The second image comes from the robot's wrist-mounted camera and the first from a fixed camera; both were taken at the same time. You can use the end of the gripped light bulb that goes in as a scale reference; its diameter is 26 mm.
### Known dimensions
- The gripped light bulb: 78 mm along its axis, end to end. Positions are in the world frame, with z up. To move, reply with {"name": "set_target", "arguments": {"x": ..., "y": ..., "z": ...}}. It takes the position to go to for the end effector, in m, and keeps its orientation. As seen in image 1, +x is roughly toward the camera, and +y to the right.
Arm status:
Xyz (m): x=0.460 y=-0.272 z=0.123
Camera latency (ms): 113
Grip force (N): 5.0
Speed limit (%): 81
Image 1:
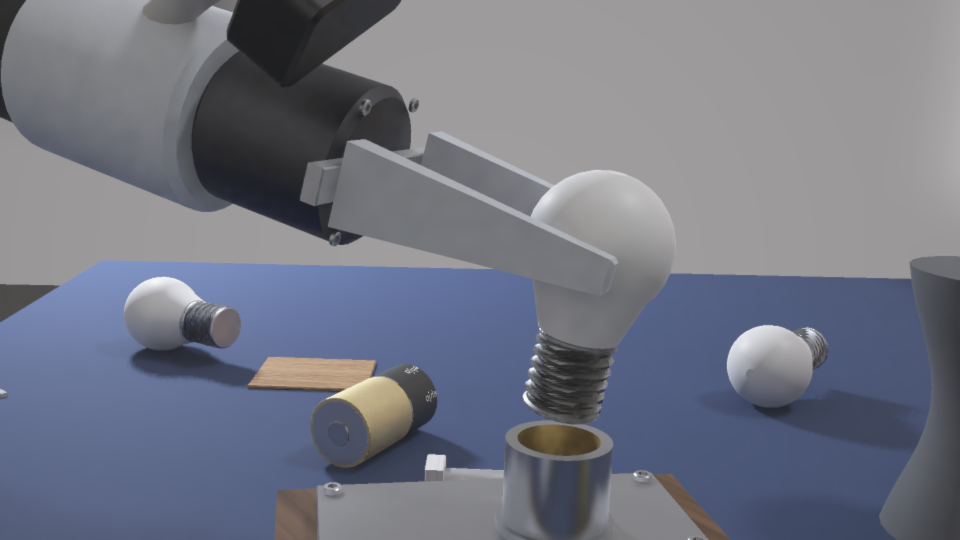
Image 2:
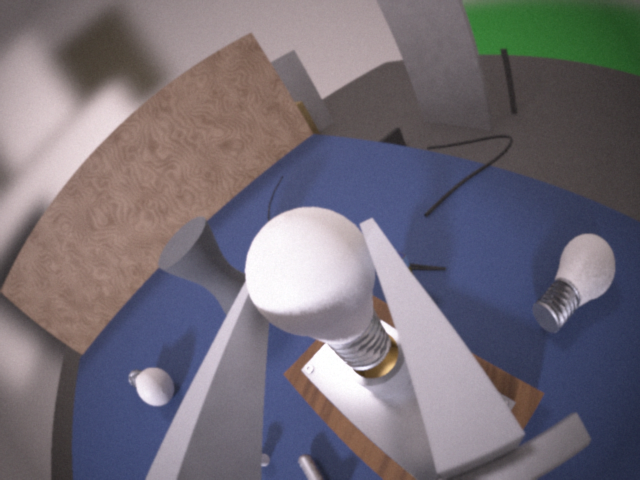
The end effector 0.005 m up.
{"name": "set_target", "arguments": {"x": 0.460, "y": -0.272, "z": 0.128}}
